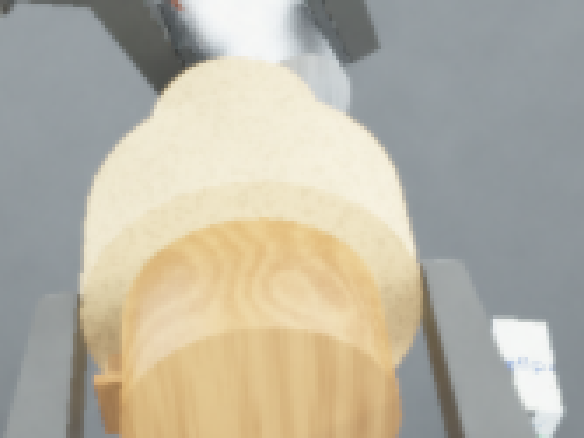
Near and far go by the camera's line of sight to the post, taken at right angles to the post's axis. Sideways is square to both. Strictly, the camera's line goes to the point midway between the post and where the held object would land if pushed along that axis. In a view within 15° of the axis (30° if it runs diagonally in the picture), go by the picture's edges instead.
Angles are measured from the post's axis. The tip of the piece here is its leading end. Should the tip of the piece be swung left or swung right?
It should be swung left.

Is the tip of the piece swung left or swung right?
It's swung right.

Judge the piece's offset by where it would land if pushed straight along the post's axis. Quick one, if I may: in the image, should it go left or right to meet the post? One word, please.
right

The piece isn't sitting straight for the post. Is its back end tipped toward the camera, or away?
Toward

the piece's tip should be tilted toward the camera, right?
yes
